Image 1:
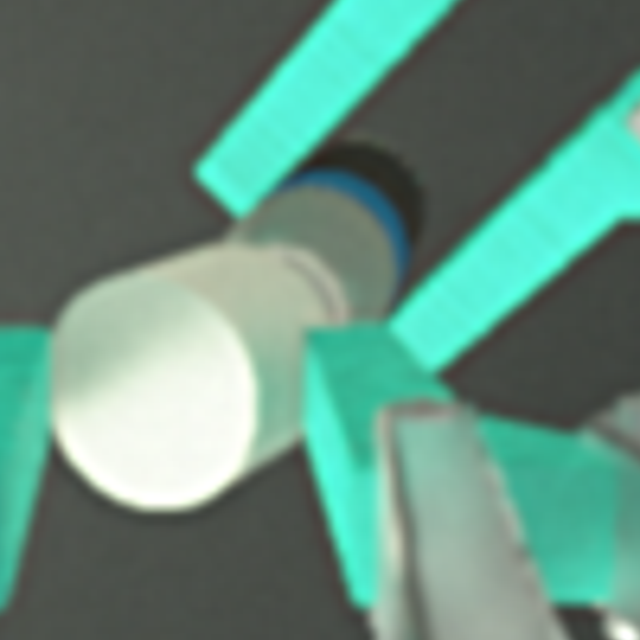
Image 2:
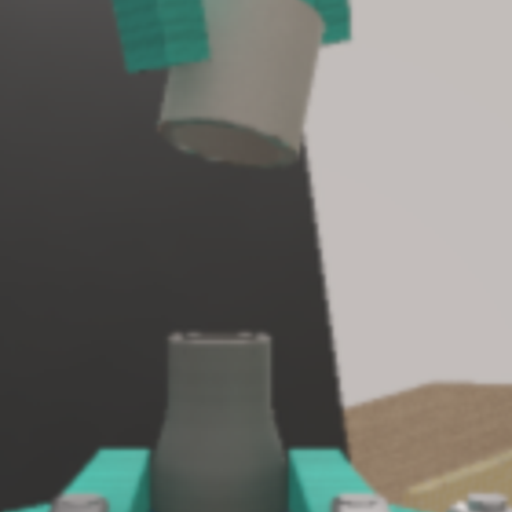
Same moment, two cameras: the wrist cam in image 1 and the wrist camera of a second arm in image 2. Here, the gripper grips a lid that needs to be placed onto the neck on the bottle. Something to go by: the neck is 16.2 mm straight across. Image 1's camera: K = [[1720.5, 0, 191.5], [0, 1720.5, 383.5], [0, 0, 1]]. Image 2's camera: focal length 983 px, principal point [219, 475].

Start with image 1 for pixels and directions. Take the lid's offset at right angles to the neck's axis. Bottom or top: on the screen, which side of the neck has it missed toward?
top

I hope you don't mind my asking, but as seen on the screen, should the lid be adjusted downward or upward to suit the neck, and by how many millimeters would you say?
Downward, 2 mm

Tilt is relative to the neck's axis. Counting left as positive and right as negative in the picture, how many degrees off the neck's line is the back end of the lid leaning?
16°

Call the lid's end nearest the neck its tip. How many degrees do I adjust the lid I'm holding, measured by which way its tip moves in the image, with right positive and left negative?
-16°

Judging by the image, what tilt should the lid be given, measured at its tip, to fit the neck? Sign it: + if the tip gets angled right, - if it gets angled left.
-16°
